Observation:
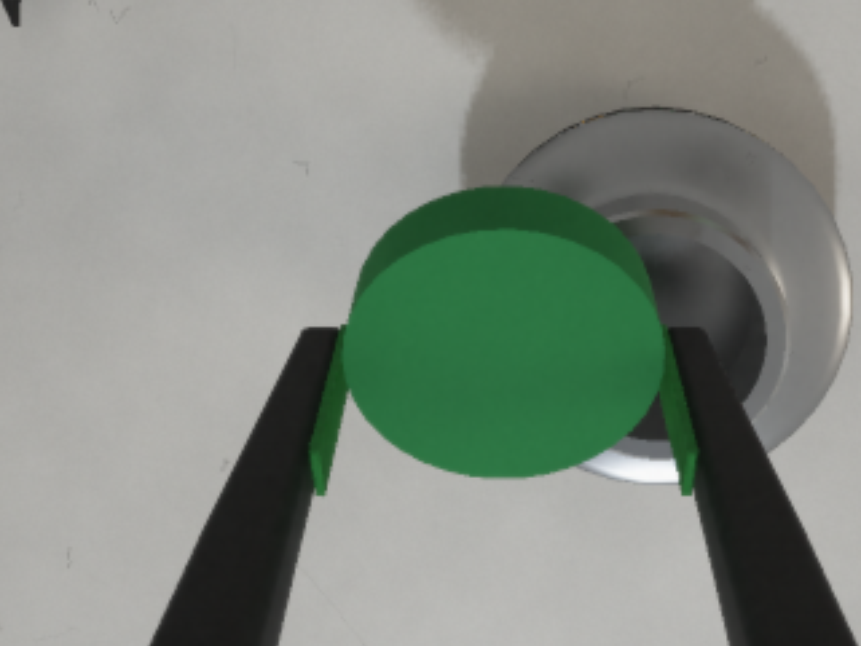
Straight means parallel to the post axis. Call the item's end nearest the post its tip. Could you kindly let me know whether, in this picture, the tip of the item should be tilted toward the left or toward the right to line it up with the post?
The tip should be tilted toward the right.
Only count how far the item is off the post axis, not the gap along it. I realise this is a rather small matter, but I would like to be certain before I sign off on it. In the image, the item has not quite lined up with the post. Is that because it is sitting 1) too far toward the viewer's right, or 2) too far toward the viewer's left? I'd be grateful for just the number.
2
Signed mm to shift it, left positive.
-25.4 mm
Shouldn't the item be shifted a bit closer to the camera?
No
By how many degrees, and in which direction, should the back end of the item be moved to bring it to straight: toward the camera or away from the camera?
20°, toward the camera
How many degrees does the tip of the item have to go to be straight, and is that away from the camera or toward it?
20°, away from the camera
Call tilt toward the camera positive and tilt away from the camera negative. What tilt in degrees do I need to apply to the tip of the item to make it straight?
-20°
